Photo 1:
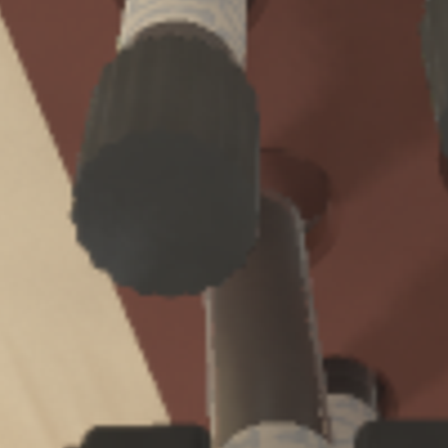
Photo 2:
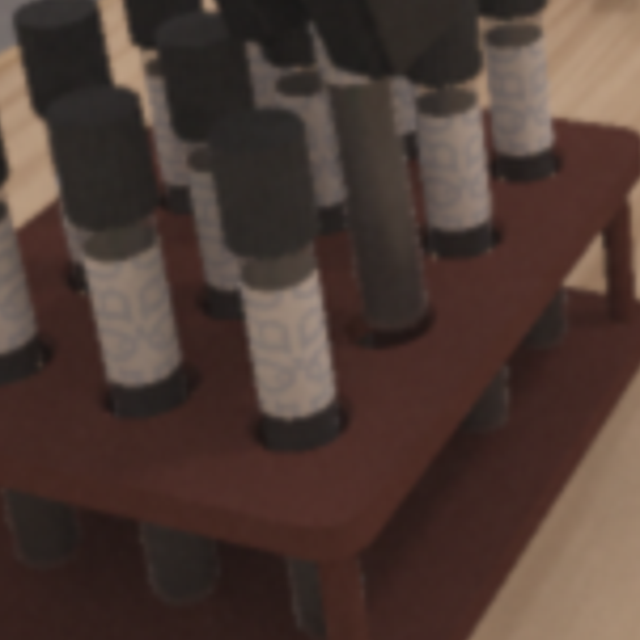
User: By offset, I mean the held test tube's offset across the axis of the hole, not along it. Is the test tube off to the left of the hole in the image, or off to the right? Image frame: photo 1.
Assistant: It's off to the left.
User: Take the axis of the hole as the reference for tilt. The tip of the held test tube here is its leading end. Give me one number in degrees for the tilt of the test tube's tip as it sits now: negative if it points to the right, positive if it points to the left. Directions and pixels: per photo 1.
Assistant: +3°
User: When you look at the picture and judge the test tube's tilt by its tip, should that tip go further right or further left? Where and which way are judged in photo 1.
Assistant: The tip should go further right.
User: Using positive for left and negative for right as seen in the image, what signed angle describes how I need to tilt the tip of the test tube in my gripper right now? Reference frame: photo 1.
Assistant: -3°
